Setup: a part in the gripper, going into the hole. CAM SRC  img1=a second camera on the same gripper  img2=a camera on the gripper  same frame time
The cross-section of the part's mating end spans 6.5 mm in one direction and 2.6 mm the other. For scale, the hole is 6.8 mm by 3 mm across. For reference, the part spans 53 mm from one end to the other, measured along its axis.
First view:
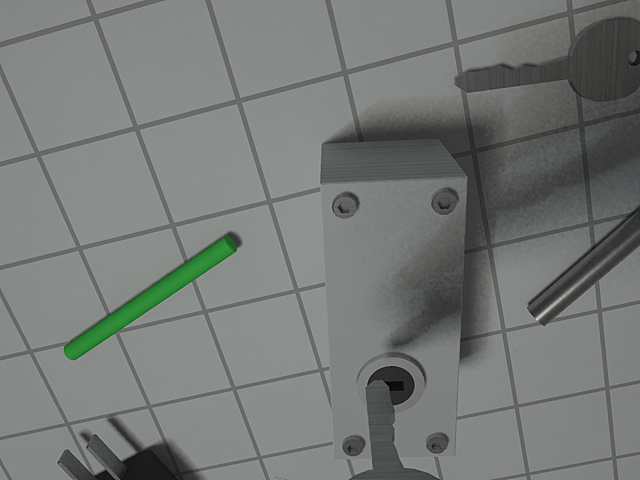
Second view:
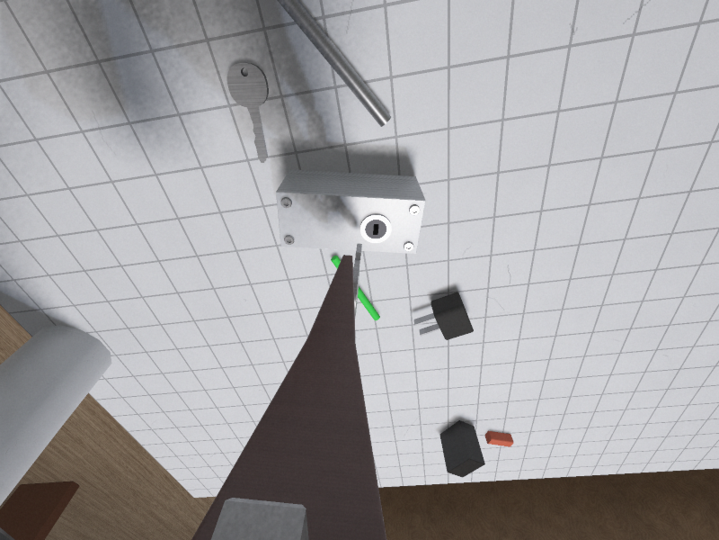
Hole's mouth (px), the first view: [390, 386]
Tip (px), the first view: [378, 385]
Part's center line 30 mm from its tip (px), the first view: [390, 470]
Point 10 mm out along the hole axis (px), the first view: [394, 410]
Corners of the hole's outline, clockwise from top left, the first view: [377, 381], [403, 380], [403, 390], [377, 391]
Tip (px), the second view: [359, 245]
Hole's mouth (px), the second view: [375, 229]
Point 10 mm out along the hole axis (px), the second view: [376, 237]
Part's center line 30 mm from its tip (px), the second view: [355, 276]
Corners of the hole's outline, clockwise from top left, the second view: [373, 223], [379, 224], [378, 234], [372, 234]
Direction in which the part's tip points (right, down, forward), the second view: [0.07, -0.56, 0.83]
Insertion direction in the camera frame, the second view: [0.01, -0.56, 0.83]
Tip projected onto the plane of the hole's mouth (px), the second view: [359, 235]
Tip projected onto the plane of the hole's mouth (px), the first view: [374, 357]
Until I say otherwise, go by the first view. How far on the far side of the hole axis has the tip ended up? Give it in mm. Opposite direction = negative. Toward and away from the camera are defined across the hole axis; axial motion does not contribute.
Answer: -9
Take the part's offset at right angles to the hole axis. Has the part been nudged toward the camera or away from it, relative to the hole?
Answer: Toward it
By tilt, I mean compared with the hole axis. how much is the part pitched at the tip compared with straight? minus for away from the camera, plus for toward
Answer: -3°
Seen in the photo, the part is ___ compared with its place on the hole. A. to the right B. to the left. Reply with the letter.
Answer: B
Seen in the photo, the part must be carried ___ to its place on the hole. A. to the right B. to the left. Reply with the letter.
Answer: A
